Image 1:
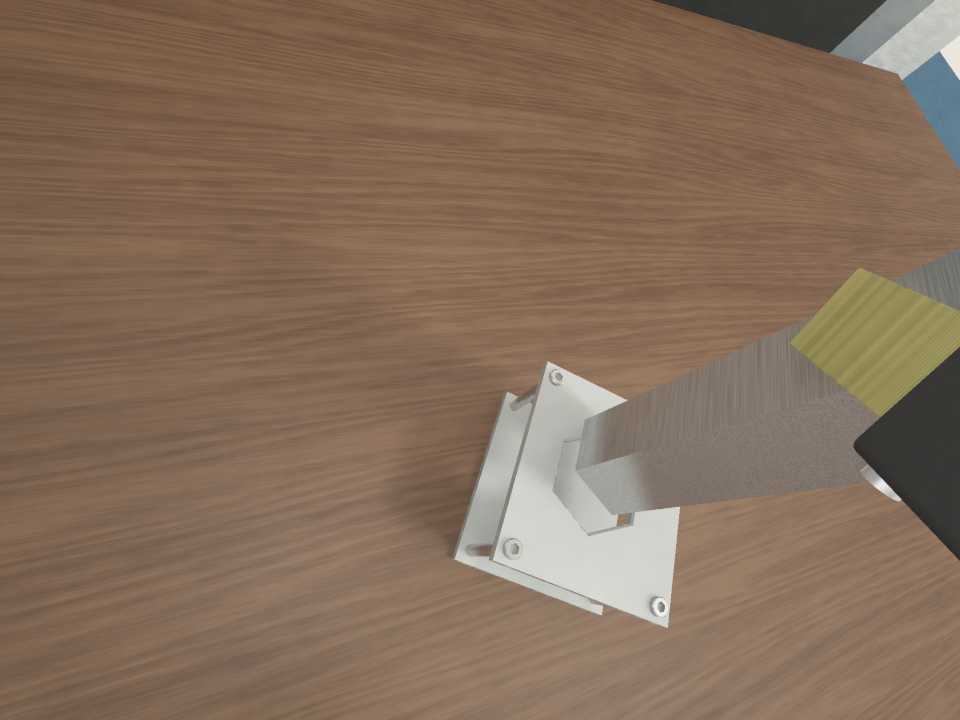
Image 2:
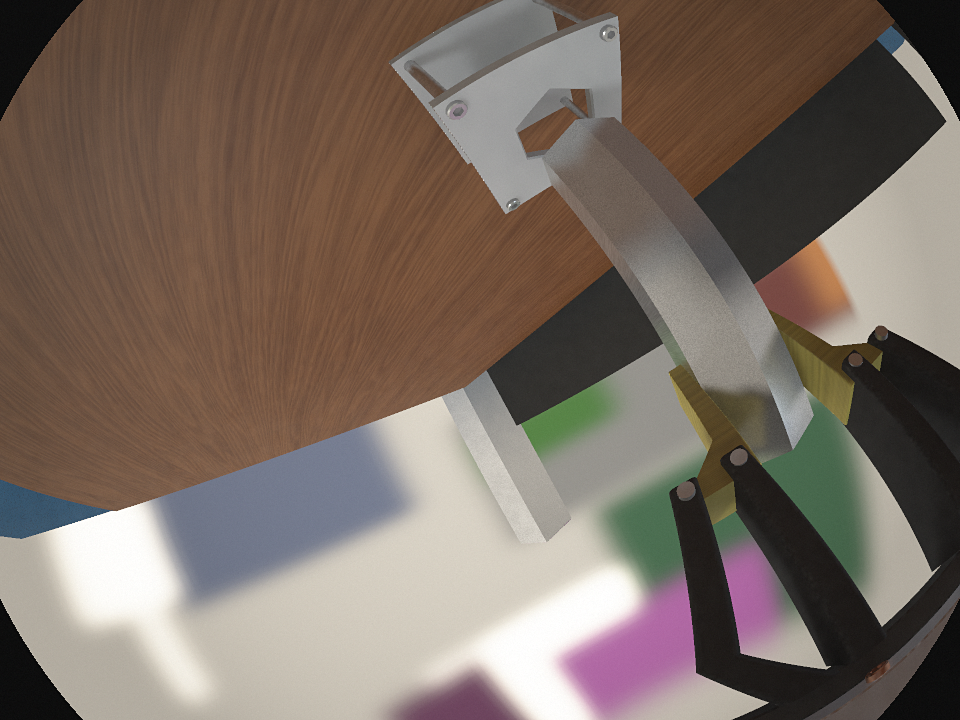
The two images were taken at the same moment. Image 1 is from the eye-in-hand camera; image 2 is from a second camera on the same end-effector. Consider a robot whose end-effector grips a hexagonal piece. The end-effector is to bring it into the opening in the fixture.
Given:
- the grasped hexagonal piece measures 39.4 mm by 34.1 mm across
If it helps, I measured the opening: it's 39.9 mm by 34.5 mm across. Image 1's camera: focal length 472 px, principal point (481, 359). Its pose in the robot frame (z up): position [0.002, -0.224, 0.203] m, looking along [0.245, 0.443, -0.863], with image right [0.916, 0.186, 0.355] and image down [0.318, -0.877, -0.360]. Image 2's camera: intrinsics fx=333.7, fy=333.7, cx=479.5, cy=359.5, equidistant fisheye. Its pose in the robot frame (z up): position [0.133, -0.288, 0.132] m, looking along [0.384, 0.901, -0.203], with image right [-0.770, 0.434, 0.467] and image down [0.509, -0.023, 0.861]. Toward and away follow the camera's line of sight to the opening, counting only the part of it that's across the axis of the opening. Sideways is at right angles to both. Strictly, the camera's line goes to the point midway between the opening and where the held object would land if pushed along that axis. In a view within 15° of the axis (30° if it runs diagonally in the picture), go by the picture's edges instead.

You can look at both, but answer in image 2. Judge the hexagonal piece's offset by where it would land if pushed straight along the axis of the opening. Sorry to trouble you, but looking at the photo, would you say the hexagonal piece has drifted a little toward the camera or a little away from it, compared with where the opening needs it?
away
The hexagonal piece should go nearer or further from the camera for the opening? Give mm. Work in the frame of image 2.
Nearer, 5 mm.
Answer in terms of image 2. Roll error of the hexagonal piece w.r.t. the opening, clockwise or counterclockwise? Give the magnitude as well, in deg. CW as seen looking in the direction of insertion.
Counterclockwise, 1°
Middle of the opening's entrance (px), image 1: (598, 481)
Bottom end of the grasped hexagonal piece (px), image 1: (619, 461)
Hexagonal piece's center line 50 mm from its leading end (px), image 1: (730, 430)
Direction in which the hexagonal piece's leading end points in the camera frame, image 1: [-0.36, 0.36, 0.86]
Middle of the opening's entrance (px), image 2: (558, 124)
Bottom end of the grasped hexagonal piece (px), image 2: (581, 151)
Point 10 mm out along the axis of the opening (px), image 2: (573, 138)
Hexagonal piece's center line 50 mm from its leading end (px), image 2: (663, 247)
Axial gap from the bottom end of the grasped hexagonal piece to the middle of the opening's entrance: 1.3 cm
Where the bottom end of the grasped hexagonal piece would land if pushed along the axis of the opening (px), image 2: (562, 132)
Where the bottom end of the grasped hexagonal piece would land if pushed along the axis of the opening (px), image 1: (599, 467)
